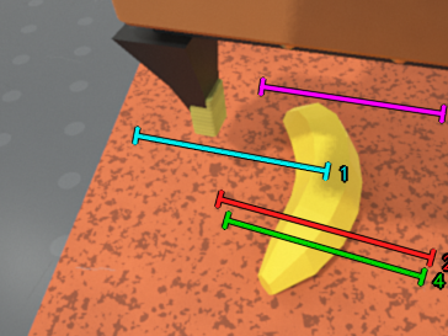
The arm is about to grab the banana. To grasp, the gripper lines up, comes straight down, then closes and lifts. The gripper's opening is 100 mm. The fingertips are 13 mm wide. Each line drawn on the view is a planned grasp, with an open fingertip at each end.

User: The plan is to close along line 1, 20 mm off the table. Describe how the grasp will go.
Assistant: A finger hits the banana on the way in.
